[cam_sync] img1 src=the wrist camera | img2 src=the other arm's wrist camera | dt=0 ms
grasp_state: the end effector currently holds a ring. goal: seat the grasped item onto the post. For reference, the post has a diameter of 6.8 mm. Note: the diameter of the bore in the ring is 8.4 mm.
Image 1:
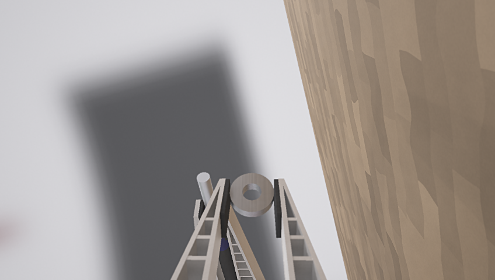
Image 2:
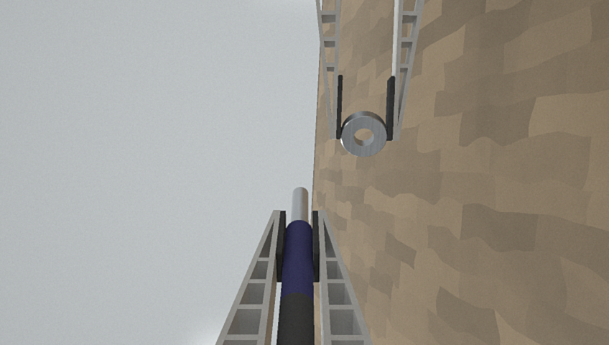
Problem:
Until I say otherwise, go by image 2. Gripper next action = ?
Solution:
Tilt the ring's rear end 5° left and 7° to the far side, pivoting on its leading end. Move the ring 29.2 mm left and 17.8 mm to the far side. Then slide it straight on.
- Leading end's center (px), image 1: (252, 197)
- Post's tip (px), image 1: (203, 177)
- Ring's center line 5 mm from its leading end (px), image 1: (251, 191)
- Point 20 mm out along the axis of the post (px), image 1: (195, 150)
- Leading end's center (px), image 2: (363, 137)
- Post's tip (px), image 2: (300, 194)
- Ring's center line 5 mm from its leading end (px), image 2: (363, 131)
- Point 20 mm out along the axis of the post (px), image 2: (301, 174)
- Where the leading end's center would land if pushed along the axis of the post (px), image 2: (366, 146)
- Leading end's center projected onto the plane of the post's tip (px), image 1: (253, 210)
